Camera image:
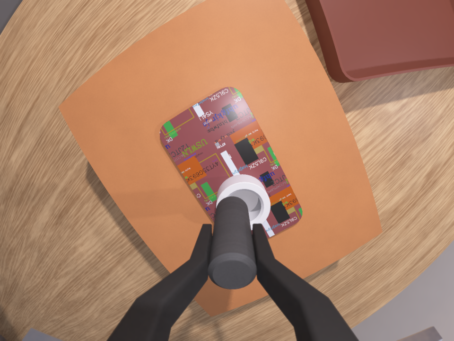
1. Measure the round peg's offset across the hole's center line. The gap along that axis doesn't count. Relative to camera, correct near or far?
Far
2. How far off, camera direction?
2.4 mm too close to the camera.
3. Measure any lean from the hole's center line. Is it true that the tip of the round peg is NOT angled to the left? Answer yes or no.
yes
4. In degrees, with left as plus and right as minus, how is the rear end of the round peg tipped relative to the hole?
+2°
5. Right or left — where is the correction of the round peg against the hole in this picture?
Right
